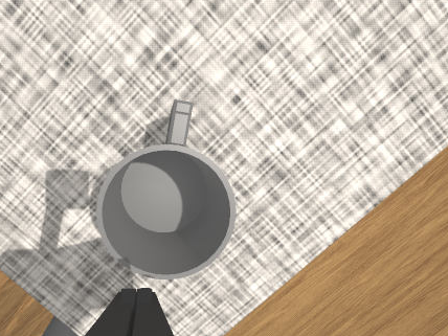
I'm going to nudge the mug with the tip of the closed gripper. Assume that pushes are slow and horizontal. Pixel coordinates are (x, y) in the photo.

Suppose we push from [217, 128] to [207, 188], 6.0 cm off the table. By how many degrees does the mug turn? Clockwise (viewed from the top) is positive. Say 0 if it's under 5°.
24
